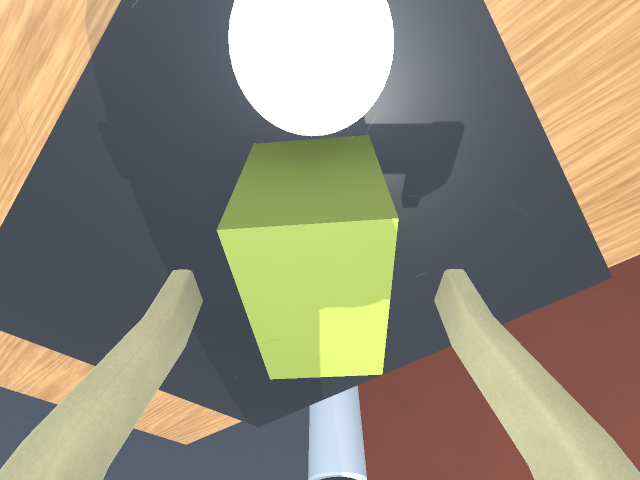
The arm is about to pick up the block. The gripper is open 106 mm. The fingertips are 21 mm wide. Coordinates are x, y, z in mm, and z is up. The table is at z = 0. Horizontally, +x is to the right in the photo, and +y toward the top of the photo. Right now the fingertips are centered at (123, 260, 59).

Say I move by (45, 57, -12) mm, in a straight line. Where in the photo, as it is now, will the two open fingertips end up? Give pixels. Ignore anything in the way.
(294, 151) and (593, 151)

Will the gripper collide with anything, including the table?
Yes

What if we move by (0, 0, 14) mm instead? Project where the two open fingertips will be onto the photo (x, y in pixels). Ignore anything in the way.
(187, 313) and (449, 312)

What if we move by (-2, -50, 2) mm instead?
(215, 353) and (413, 352)

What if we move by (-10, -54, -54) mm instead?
(226, 281) and (381, 281)

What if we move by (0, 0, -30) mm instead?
(215, 243) and (421, 243)
